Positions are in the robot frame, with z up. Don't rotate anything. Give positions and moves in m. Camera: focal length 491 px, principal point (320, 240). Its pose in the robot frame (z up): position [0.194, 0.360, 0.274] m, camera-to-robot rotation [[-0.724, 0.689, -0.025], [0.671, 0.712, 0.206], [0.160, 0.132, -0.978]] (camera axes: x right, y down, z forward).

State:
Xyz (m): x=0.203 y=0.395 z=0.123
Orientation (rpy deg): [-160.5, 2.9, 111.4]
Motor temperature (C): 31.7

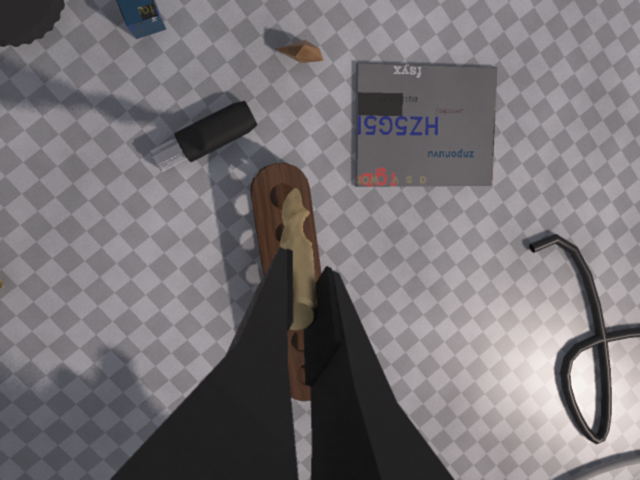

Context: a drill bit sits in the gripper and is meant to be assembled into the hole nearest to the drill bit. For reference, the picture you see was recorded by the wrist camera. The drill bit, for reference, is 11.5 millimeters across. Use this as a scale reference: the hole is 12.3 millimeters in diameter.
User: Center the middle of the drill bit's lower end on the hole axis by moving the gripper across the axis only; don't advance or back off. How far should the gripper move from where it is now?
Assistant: x=0.002 y=-0.002 z=0.000
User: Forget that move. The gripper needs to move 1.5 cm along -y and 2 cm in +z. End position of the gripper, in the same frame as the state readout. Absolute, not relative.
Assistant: x=0.203 y=0.380 z=0.143
